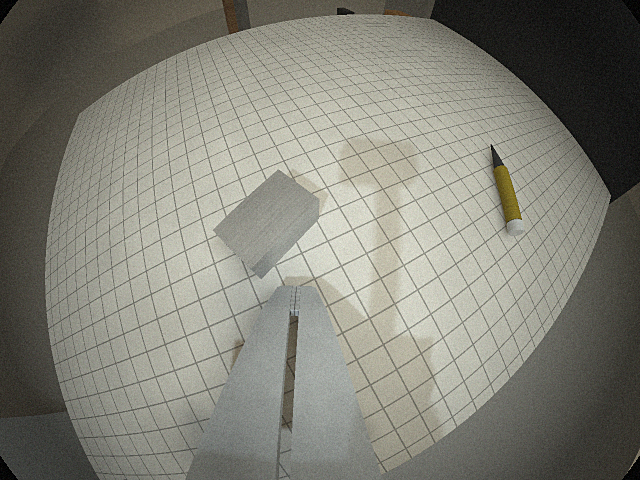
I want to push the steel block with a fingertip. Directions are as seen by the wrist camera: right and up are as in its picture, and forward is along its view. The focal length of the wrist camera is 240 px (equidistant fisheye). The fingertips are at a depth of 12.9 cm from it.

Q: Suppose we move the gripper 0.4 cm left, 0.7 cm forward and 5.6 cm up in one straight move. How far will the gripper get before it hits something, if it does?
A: About 1.9 cm
